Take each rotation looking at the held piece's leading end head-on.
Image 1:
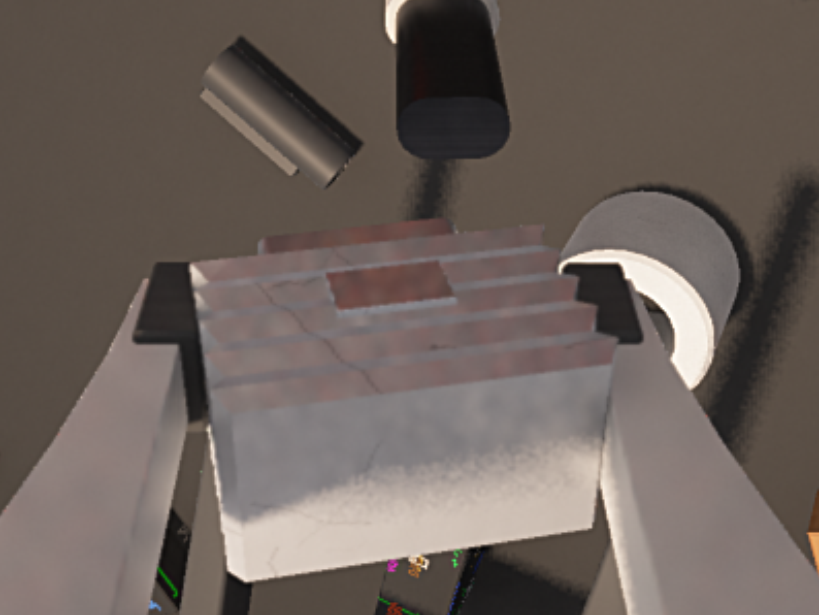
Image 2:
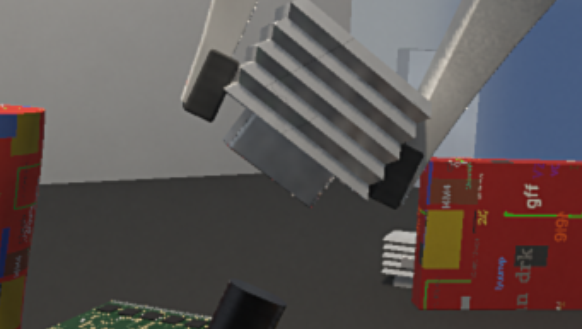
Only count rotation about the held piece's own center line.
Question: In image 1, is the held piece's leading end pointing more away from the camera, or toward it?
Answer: Away
